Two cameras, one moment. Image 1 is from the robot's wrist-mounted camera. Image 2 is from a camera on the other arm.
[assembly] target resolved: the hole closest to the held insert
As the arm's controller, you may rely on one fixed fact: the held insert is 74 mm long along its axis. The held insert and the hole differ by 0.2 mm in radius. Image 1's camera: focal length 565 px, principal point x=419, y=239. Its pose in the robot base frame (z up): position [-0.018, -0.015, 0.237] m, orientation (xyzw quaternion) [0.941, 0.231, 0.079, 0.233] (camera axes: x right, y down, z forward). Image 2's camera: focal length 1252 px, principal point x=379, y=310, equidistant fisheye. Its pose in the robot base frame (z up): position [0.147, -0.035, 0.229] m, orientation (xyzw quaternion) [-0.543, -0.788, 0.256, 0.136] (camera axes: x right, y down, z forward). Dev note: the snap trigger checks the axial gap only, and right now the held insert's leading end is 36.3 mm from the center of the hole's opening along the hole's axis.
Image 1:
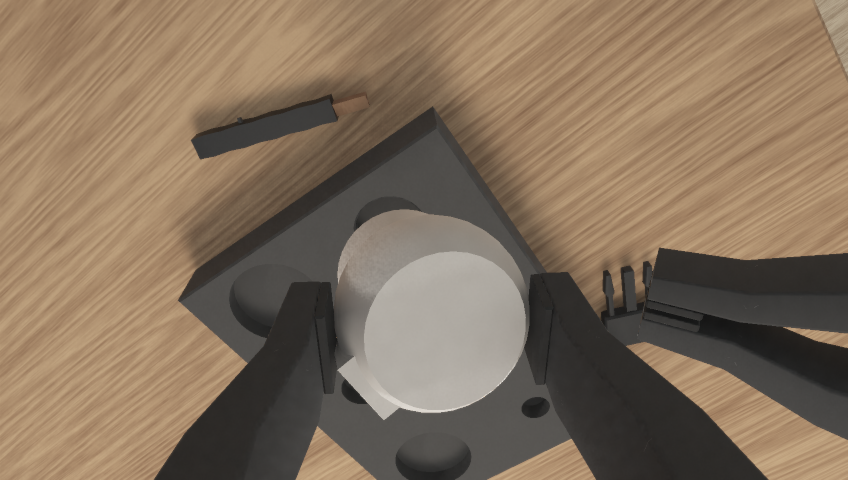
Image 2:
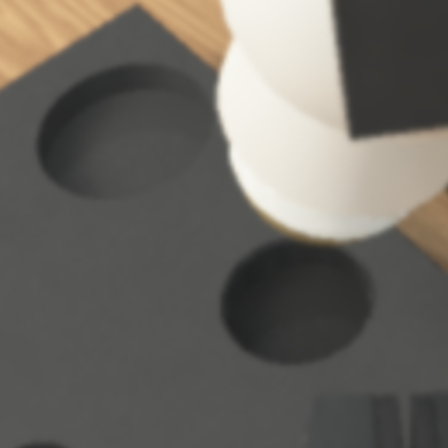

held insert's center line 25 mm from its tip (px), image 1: x=403, y=274
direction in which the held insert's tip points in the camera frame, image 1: [-0.23, -0.22, 0.95]
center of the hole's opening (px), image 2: x=297, y=298
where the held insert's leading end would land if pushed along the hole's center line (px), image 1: x=389, y=211
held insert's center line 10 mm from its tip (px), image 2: x=332, y=144
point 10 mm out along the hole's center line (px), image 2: x=291, y=268
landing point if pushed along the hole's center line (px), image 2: x=339, y=292
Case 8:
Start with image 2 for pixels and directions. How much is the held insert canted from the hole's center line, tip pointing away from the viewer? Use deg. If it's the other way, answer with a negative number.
13
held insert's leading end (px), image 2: x=321, y=173
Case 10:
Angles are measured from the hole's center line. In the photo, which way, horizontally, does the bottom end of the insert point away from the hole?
Left
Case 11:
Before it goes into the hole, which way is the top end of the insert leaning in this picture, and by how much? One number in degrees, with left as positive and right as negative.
-14°
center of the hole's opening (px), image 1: x=390, y=229
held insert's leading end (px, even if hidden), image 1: x=389, y=255
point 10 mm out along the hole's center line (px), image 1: x=390, y=241
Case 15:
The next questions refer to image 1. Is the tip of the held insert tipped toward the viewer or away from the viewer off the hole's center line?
away
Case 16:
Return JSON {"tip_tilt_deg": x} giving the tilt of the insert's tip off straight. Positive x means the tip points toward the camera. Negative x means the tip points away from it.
{"tip_tilt_deg": -16}
